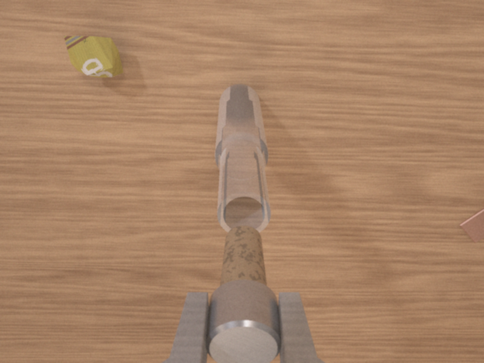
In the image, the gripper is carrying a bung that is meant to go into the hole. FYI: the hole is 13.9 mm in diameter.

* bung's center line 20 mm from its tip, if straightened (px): (244, 281)
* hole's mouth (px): (244, 214)
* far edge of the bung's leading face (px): (244, 253)
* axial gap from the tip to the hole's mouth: 6.6 mm

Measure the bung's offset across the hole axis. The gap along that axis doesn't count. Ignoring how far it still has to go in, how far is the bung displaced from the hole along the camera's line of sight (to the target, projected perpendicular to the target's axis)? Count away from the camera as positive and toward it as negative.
+5.4 mm

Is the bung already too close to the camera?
No
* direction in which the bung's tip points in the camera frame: [0.00, -0.53, 0.85]
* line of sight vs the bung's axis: 40°
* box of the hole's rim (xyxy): [223, 196, 264, 232]

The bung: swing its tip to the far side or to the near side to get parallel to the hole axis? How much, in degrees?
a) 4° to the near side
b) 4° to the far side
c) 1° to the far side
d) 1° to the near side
b

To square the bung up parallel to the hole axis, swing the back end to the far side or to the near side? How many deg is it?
4° to the near side
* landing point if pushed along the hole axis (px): (243, 228)
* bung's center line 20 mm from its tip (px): (243, 284)
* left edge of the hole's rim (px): (223, 215)

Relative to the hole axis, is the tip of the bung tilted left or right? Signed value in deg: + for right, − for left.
1
